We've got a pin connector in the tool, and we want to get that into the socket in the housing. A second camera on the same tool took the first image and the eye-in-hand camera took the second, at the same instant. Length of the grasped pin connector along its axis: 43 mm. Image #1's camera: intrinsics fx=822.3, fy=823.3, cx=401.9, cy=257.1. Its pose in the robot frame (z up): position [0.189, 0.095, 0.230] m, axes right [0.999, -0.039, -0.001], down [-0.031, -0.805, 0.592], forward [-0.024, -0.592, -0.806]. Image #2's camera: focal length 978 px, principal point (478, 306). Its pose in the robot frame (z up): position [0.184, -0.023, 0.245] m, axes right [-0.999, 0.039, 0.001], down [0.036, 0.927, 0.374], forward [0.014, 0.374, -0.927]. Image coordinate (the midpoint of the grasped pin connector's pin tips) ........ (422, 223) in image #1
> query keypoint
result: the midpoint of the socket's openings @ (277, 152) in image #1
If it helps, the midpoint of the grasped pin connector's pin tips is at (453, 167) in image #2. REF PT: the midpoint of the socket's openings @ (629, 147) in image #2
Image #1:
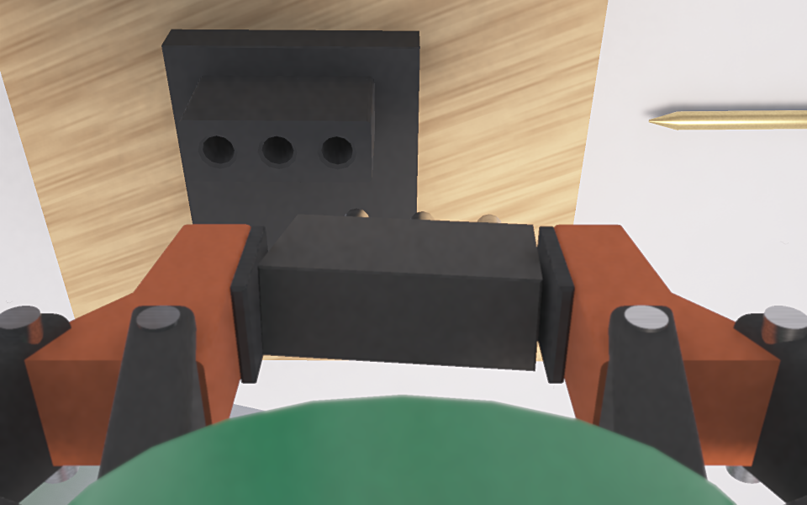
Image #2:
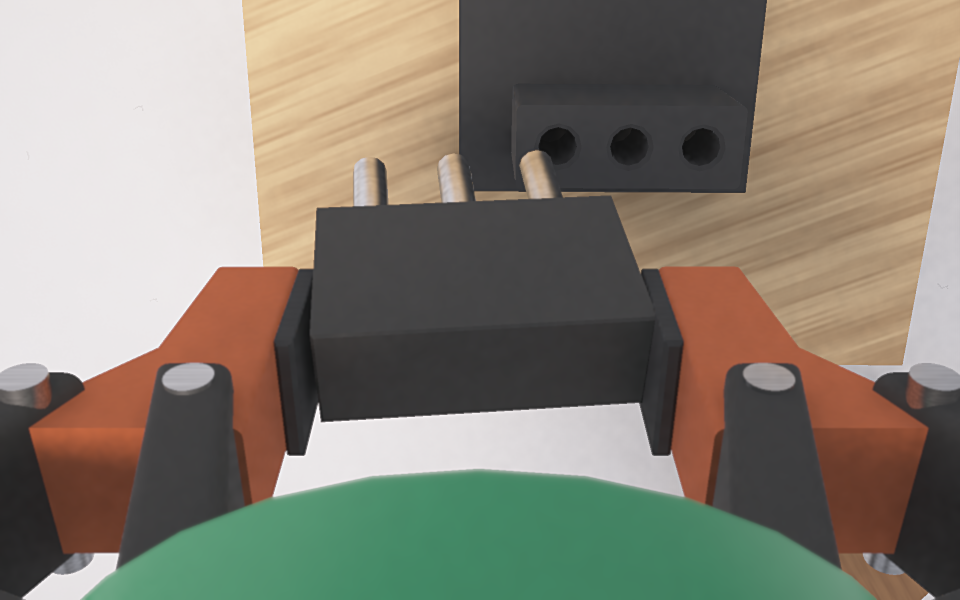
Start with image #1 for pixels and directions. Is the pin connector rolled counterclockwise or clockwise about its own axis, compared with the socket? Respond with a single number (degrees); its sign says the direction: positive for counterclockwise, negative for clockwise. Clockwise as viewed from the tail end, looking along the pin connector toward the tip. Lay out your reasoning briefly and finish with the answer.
Across its tip, its midline runs from (345, 220) to (501, 227)
Matched to the socket, that would run from (345, 220) to (501, 227)
So it's rolled about 0°
=> 0
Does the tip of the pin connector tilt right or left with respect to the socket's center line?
Right
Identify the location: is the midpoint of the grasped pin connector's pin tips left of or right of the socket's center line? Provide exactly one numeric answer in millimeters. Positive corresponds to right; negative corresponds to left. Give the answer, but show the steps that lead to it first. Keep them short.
Tip at (422, 223), socket at (277, 152)
Gap along the axis ≈ 22.6 mm
Pushed straight in, it lands at (420, 161)
Its miss has a component of 143.1 px right
Scale that way ≈ 4.96 px/mm
Offset = 143.1 / 4.96 = 28.9 mm
=> 28.9
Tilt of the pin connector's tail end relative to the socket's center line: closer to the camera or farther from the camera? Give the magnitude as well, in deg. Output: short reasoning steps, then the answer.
If it were straight, the pin connector would be seen about 34° from end-on
It's seen about 17° from end-on
Its tail end leans 34 - 17 = 17° closer to the camera, so its tip points farther from the camera
=> Closer, 17°
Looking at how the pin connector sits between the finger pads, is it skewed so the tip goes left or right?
Right
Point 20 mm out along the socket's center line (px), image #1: (263, 205)
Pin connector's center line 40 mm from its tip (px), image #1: (399, 309)
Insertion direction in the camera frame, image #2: [0.00, -0.37, 0.93]
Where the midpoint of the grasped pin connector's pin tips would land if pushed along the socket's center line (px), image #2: (456, 134)
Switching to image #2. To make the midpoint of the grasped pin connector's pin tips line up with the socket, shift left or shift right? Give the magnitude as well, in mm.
Right, 28.8 mm
